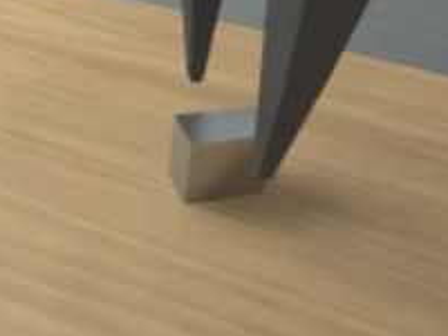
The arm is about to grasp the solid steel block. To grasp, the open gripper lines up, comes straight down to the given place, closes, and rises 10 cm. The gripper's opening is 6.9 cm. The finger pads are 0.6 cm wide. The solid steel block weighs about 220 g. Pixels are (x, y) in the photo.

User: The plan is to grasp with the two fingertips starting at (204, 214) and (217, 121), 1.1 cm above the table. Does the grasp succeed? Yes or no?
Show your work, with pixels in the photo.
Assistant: Way in: clear.
The fingers overlap it by 2.1 cm from their tips.
Width at the pads: 2.9 cm
Once gripped, the pads press on it about 5° from head-on.
Weight: about 220 g
Center of mass: (219, 154), 0.3 cm horizontally from the middle of where it's gripped
The pads can hold that.
Answer: Yes
